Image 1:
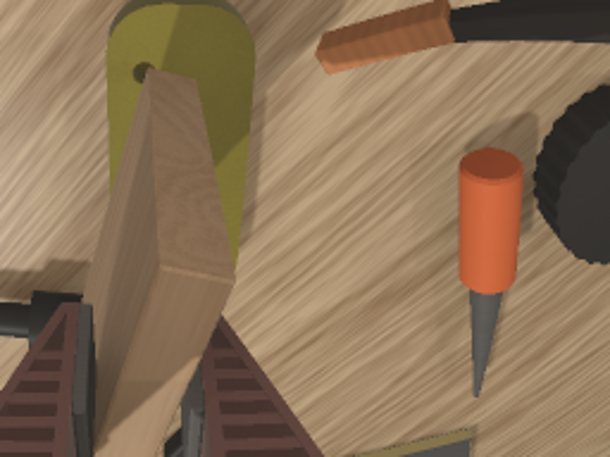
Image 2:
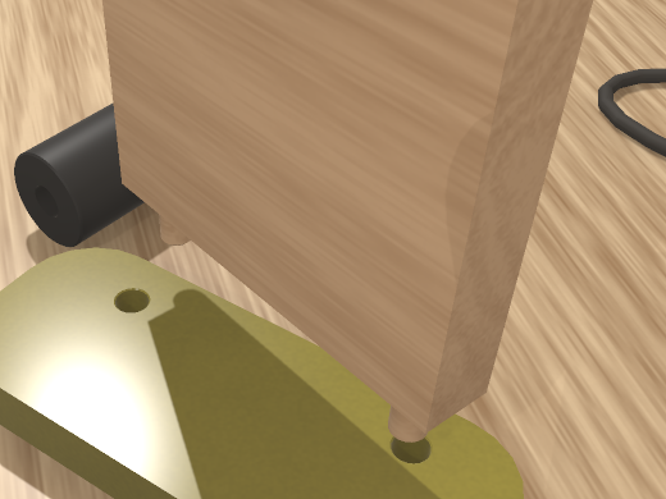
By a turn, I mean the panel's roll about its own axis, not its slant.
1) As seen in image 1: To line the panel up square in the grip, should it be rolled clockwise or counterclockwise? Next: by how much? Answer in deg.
15 degrees counterclockwise

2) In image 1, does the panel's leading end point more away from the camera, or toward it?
away

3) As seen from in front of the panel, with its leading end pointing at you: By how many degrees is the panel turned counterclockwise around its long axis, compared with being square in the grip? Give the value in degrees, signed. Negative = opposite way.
15
